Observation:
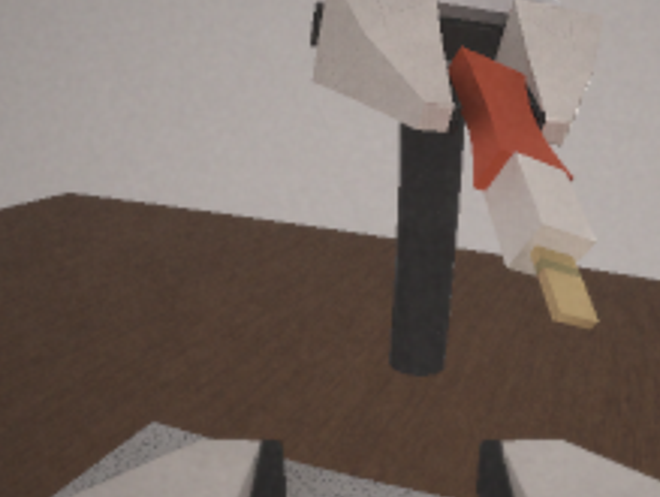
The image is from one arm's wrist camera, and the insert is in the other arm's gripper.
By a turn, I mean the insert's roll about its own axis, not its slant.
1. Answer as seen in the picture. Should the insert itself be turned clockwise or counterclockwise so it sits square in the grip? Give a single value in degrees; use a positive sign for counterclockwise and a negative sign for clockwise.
15.9
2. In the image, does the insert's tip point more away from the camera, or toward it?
Toward
